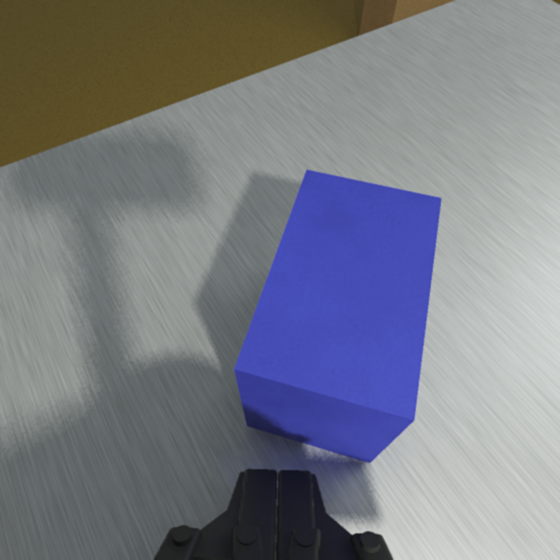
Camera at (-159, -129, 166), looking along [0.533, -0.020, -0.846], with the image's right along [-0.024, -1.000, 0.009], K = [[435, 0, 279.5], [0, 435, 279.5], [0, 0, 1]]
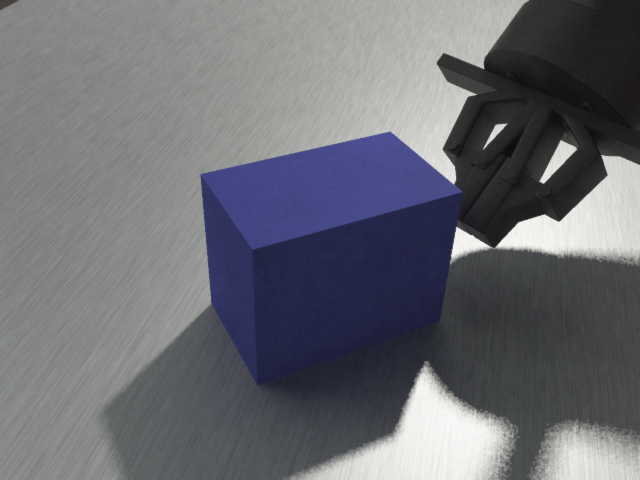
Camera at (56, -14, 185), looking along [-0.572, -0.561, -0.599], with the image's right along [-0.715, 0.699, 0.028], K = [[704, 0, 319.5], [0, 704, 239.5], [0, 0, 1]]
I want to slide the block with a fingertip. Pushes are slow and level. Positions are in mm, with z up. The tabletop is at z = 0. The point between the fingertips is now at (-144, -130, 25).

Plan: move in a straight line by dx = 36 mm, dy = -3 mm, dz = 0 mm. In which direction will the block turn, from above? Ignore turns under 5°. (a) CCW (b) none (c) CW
c
